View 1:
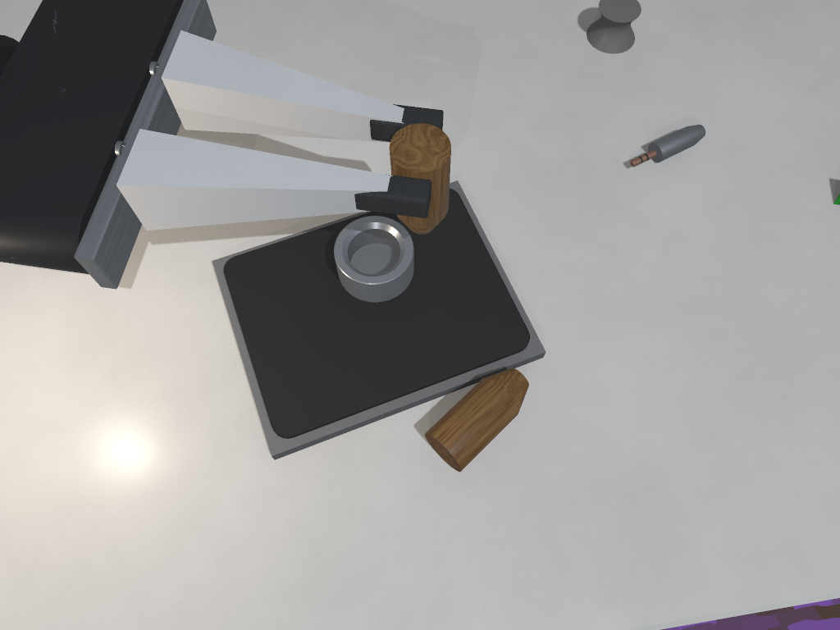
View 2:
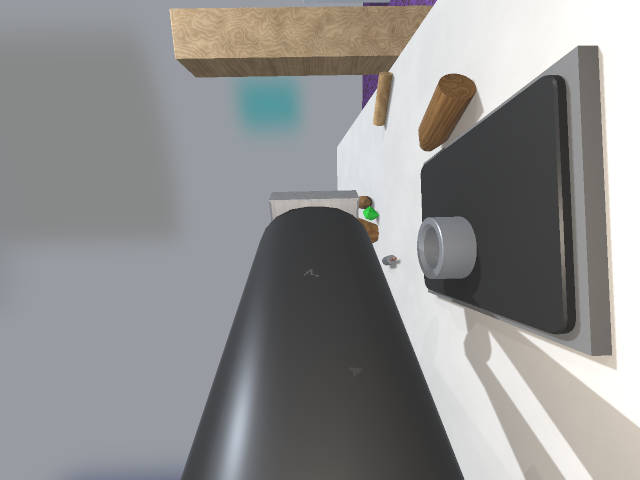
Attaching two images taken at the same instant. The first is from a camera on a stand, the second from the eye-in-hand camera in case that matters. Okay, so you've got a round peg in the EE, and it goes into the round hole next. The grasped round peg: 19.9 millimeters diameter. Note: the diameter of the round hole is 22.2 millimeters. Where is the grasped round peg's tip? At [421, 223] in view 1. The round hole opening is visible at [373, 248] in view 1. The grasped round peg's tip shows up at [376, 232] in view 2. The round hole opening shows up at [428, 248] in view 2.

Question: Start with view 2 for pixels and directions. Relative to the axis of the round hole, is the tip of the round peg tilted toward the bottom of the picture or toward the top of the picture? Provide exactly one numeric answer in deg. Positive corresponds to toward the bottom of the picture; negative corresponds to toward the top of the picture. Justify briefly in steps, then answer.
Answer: Tip at [376, 232]
10 mm back along its center line: [360, 233]
If it were straight, that would be at [360, 233]
The difference has a component of 0.1 px toward the bottom of the picture
At about 1.67 px/mm, that's 0.1 / 1.67 = 0.1 mm
Its back end leans asin(0.1 / 10) = 1° that way, so its tip points toward the top of the picture
So: -1
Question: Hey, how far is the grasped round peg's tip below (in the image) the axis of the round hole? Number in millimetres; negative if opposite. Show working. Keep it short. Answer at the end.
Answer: Tip at [376, 232], round hole at [428, 248]
Gap along the axis ≈ 23.7 mm
Pushed straight in, it lands at [415, 231]
Its miss has a component of 16.7 px toward the top of the picture
Scale that way ≈ 1.75 px/mm
Offset = 16.7 / 1.75 = 9.5 mm
So: -9.5
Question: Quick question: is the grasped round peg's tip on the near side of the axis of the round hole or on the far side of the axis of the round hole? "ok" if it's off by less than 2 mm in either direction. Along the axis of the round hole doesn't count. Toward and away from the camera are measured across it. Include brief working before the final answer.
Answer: View 2: tip at [376, 232], round hole at [428, 248]
View 1: tip at [421, 223], round hole at [373, 248]
Let g be the gap along the axis, d the offset away from view 2's camera, and s the offset downward in view 2
s ≈ -9.5 mm
In view 2 it looks 28.5 mm out along the axis: 0.92 g + 0.38 d + 0.01 s = 28.5
In view 1 it looks 19.3 mm across the axis (right is positive): 0.97 d - 0.23 s = 19.3
Solving: g = 23.8 mm, d = 17.6 mm
So: far side
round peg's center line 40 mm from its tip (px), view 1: [420, 155]
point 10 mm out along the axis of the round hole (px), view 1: [372, 235]
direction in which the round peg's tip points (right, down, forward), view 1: [0.01, 0.42, 0.91]
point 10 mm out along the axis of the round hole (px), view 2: [409, 248]
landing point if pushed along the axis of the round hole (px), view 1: [421, 254]
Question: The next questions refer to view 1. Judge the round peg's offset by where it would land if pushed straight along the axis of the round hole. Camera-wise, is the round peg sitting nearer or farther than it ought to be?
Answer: nearer
